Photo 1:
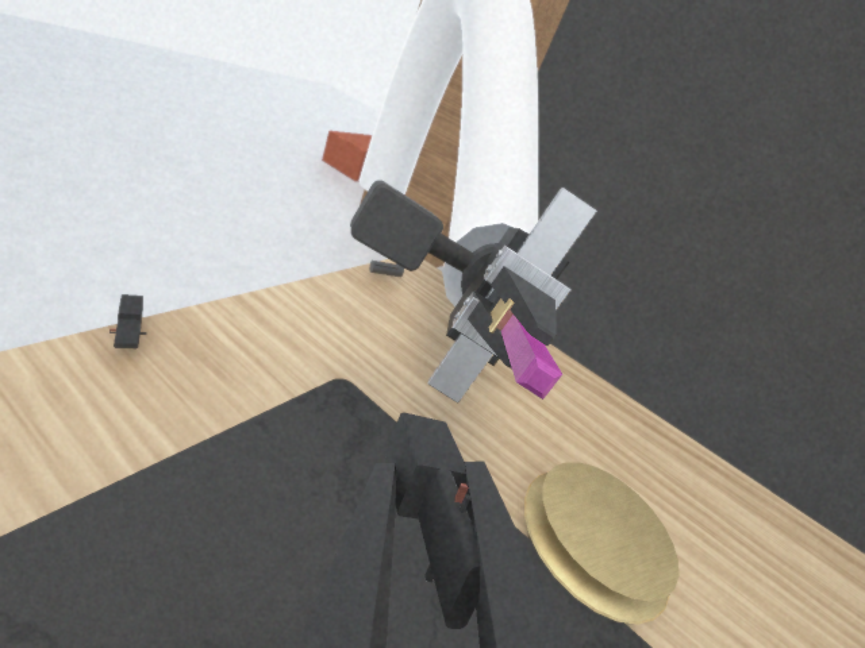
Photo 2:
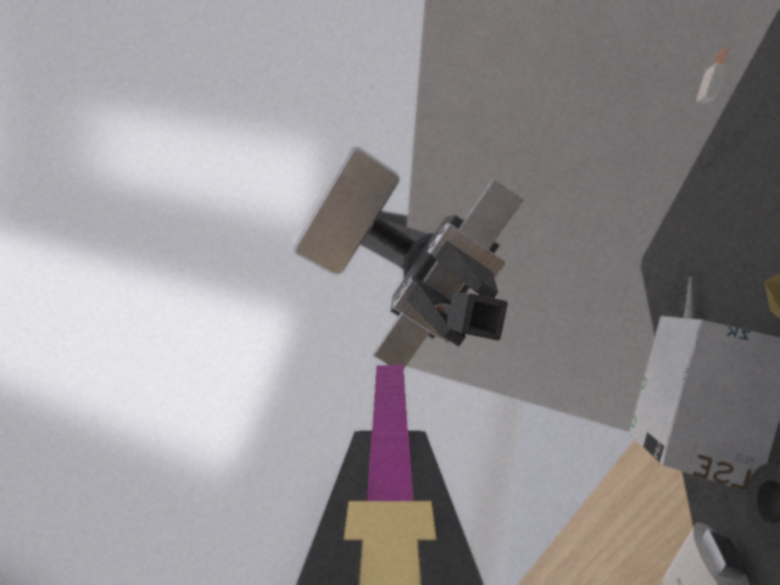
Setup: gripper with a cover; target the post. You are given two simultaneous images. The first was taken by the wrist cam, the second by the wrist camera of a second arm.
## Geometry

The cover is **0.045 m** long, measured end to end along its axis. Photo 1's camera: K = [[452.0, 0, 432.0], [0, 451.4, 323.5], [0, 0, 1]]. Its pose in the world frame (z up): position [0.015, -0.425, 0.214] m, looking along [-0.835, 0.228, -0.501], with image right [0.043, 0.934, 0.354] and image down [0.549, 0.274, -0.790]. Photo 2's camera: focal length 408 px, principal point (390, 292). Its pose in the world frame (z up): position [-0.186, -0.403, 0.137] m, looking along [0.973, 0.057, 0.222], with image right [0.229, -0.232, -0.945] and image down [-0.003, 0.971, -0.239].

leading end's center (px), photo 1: (416, 438)
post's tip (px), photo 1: (540, 380)
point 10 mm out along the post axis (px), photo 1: (547, 396)
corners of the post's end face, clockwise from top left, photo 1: (538, 367), (554, 378), (542, 393), (526, 383)
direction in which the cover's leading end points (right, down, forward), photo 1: [-0.21, -0.31, 0.93]
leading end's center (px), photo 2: (485, 317)
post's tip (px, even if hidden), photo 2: (389, 374)
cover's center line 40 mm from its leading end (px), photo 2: (453, 310)
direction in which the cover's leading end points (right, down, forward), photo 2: [0.07, 0.00, -1.00]
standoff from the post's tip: 3.5 mm
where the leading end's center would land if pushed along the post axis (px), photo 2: (487, 321)
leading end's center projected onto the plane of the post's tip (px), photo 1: (417, 431)
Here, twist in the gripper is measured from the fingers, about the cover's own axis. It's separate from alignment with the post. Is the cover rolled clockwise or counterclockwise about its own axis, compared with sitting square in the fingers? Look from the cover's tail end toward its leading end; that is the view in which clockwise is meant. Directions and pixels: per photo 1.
clockwise
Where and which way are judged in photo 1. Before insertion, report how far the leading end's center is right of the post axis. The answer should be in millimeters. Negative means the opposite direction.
-30.6
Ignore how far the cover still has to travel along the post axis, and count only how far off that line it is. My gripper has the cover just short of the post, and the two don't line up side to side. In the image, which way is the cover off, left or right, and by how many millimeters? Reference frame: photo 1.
Left, 30.6 mm
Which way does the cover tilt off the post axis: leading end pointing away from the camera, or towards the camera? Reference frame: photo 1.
towards
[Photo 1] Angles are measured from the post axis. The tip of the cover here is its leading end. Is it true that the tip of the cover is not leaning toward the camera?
No
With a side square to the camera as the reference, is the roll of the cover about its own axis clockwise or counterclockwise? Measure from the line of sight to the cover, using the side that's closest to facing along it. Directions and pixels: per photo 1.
clockwise
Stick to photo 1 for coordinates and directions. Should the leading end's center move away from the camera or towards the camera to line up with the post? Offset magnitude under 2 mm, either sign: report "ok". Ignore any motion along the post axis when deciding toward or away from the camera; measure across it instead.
towards
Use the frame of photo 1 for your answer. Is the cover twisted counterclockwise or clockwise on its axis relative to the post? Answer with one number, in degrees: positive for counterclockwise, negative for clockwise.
12
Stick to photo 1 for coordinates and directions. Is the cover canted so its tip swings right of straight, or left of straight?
Left
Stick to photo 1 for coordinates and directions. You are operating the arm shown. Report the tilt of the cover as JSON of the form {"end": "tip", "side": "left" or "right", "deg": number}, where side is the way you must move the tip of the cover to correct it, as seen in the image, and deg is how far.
{"end": "tip", "side": "right", "deg": 16}
